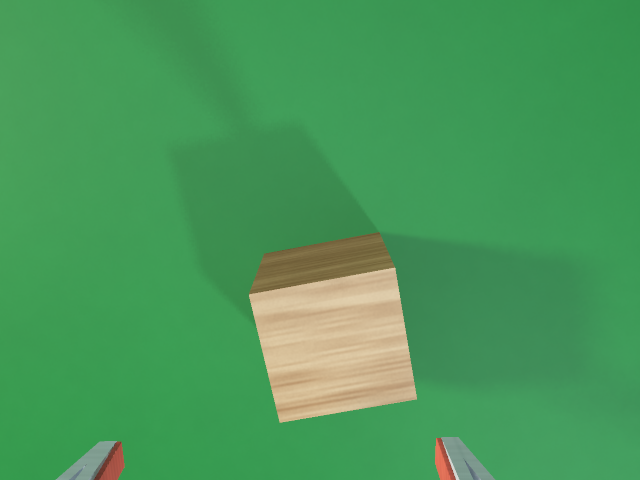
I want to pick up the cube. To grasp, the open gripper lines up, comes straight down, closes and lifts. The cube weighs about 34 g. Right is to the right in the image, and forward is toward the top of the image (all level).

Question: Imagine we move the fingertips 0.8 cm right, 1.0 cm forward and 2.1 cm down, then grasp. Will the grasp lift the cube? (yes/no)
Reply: no

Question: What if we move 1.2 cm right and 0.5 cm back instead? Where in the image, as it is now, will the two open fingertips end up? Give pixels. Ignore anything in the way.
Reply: [179, 473] and [488, 470]

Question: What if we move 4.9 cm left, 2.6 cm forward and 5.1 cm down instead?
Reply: [10, 266] and [235, 263]

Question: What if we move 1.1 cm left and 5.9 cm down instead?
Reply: [153, 335] and [360, 333]

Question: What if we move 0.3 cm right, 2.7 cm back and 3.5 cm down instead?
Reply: [187, 456] and [416, 453]
